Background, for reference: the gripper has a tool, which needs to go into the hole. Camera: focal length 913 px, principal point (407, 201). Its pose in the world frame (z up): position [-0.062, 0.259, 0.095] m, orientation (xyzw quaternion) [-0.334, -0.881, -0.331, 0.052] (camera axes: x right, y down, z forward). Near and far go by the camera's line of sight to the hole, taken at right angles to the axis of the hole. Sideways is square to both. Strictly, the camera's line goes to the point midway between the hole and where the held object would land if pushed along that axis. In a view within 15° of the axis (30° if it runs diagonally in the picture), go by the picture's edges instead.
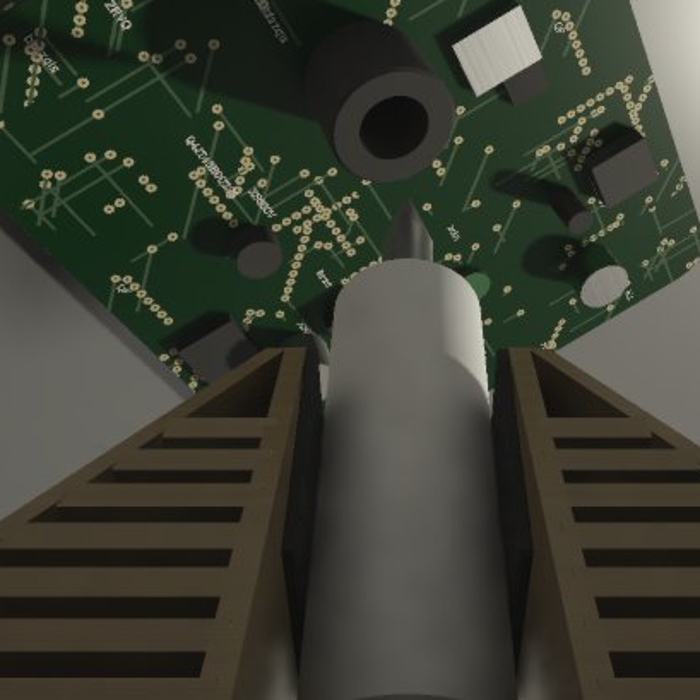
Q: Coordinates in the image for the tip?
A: (407, 201)
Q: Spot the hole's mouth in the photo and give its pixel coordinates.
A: (394, 128)
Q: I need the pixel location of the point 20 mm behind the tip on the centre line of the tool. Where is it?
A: (407, 331)
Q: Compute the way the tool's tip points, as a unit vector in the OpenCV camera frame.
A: [0.00, -0.58, 0.82]
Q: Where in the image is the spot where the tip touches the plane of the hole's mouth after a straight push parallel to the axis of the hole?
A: (394, 178)
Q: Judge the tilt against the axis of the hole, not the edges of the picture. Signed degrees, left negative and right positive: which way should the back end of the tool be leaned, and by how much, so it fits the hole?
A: +16°
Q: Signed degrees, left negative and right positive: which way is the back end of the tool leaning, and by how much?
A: -16°
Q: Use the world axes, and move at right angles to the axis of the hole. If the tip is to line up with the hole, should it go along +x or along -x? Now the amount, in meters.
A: 0.0038 m -x
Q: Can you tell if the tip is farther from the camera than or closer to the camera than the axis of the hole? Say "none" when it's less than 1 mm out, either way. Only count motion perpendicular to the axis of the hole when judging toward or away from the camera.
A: farther
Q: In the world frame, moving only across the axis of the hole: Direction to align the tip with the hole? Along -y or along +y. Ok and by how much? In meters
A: 0.0052 m -y
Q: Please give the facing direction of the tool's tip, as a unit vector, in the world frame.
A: [-0.25, 0.18, -0.95]
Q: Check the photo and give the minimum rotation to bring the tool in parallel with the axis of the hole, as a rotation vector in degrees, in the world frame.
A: [-11, -15, 0]
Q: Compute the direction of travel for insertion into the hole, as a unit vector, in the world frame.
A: [0.00, 0.00, -1.00]
